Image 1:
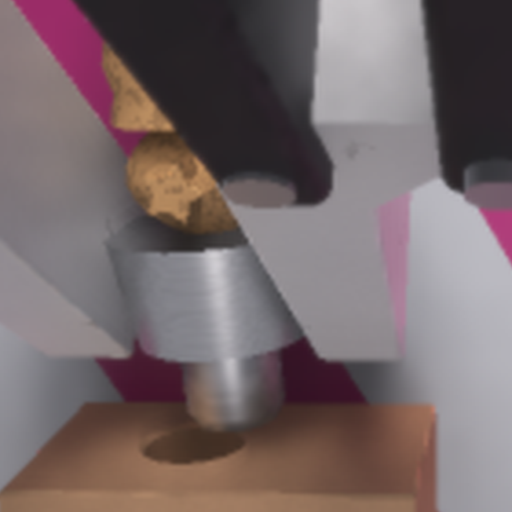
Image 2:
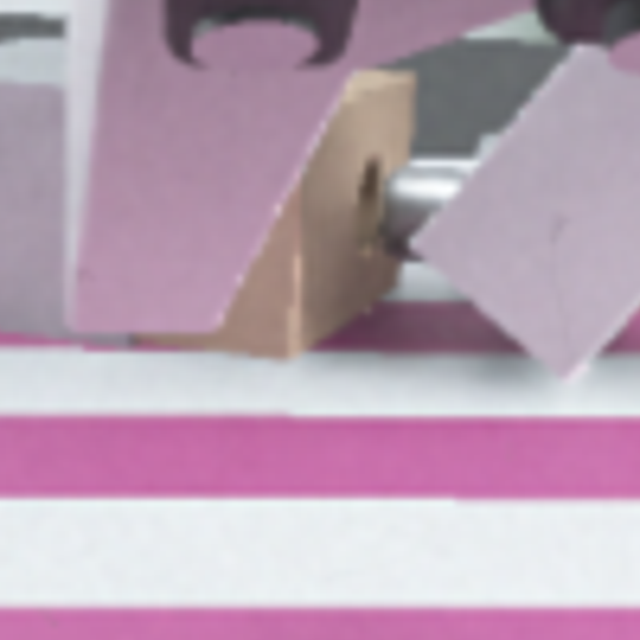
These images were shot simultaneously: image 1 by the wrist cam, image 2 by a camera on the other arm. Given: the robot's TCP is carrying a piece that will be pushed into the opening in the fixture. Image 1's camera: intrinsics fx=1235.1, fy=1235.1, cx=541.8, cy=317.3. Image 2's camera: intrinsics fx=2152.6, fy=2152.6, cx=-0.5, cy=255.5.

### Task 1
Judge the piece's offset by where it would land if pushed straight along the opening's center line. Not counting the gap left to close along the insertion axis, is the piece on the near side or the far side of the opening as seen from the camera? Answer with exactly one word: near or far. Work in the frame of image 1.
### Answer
near
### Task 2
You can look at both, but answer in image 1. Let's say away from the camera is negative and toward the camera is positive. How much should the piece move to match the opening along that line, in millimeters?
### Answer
-1.8 mm
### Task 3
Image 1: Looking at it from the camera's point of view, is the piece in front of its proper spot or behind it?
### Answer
front
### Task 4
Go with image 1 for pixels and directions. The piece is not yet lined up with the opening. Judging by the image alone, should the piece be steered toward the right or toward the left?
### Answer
Toward the left
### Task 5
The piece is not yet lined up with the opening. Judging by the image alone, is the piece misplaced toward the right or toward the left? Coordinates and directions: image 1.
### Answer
Toward the right
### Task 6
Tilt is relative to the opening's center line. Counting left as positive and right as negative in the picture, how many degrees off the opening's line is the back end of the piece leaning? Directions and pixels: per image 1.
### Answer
3°
